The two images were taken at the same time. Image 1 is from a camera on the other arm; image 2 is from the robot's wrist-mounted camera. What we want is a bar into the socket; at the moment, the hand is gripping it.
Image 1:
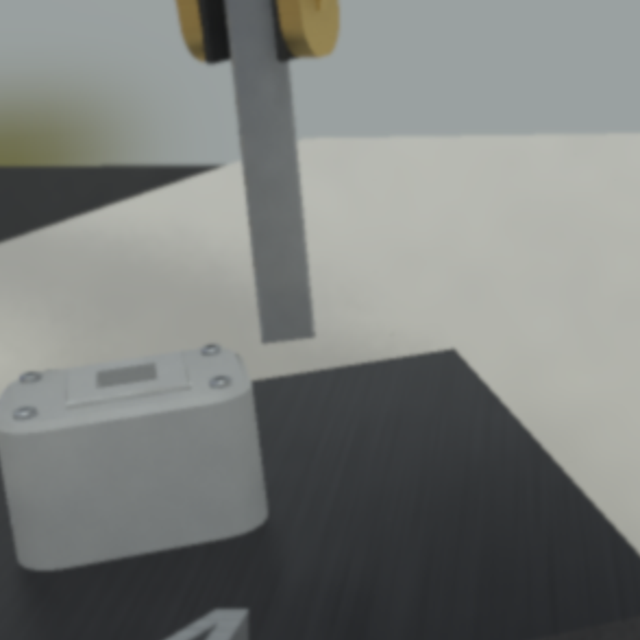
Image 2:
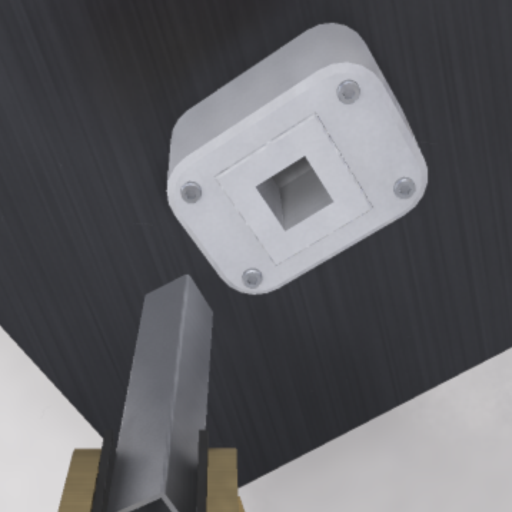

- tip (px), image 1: (287, 332)
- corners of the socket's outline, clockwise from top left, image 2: (255, 186), (304, 155), (334, 201), (285, 231)
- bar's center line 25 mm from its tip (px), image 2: (170, 371)
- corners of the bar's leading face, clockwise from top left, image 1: (259, 327), (311, 321), (315, 337), (262, 344)
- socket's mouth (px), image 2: (294, 194)
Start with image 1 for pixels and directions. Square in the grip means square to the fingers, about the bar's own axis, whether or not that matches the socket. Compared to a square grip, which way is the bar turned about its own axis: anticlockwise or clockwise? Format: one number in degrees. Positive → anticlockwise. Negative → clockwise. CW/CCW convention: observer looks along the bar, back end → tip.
29
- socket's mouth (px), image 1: (126, 375)
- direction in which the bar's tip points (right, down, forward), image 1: [0.05, 0.96, 0.28]
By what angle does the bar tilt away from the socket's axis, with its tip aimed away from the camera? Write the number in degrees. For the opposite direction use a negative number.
3
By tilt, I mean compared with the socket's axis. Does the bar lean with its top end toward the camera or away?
toward
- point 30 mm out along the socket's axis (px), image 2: (307, 270)
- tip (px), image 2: (179, 305)
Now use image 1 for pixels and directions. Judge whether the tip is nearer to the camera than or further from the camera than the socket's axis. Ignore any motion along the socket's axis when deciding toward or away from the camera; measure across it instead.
further
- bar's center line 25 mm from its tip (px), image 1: (274, 204)
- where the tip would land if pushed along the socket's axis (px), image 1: (288, 340)
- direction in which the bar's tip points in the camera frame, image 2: [0.02, -0.58, 0.82]
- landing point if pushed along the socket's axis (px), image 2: (179, 301)
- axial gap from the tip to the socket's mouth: 1.6 mm
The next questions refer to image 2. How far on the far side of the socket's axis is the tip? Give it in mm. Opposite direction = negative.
20.7
